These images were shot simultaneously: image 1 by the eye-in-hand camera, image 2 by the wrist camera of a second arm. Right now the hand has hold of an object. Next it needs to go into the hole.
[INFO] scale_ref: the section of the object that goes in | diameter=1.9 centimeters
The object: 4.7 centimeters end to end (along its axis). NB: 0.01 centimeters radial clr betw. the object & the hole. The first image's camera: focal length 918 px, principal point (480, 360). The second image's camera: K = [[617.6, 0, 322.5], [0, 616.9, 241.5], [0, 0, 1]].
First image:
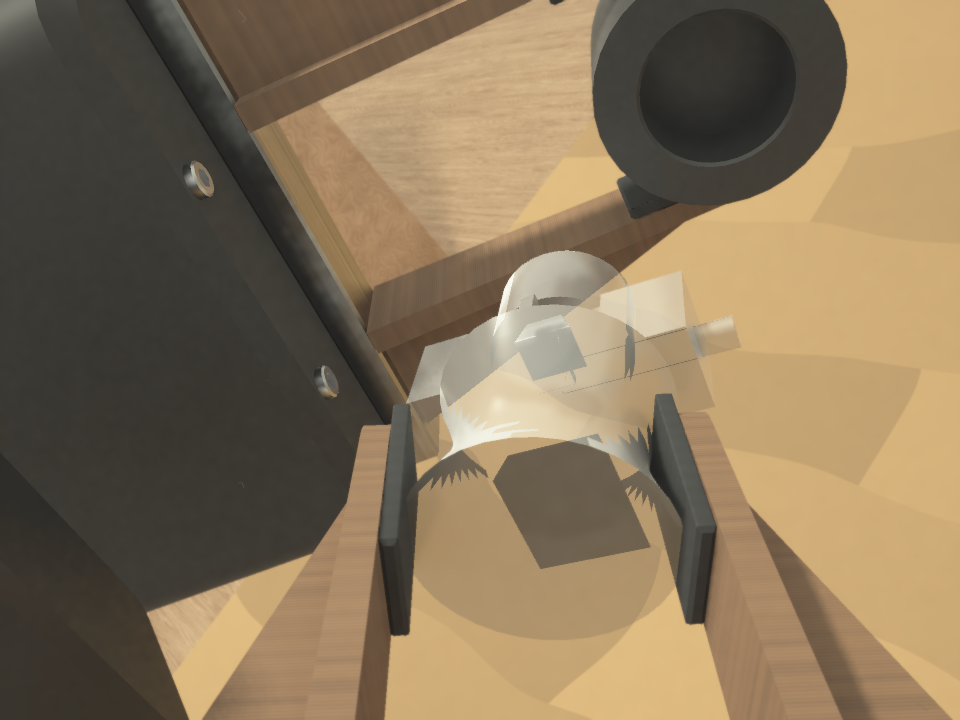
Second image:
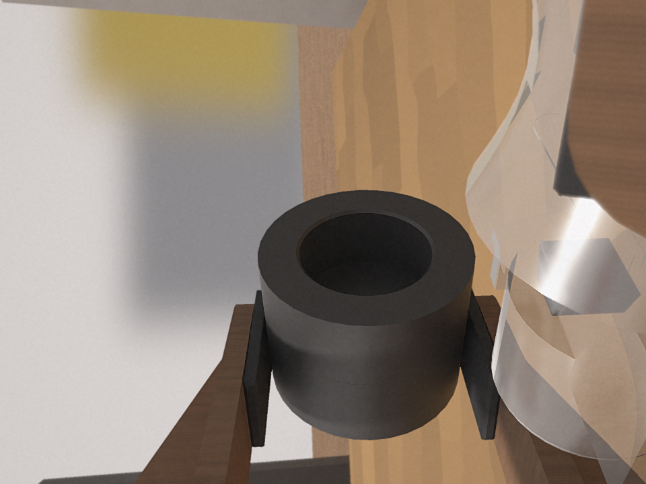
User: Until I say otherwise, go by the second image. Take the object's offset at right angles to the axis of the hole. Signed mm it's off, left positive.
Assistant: -28 mm
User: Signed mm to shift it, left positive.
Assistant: 28 mm
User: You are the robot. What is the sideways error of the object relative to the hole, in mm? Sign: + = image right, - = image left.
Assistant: +28 mm
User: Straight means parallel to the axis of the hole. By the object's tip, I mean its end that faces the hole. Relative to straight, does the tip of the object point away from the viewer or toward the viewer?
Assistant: away
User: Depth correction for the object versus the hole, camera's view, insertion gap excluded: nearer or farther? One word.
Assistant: farther
